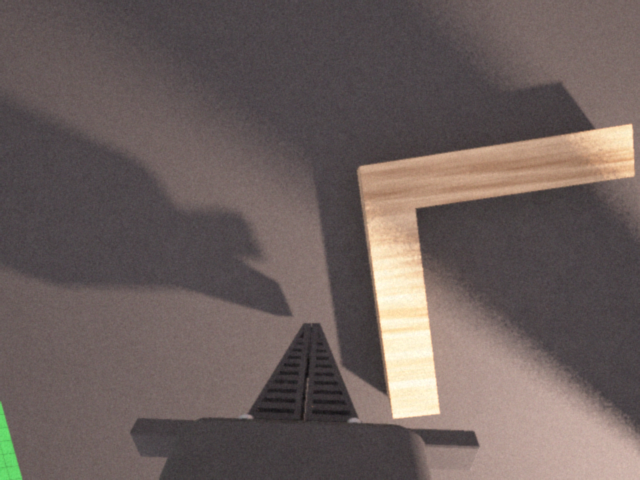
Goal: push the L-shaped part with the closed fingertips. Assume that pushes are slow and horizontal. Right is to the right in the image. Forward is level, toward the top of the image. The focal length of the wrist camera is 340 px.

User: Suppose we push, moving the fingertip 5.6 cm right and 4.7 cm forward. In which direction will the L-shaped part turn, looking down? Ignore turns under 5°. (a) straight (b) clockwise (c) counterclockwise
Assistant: a
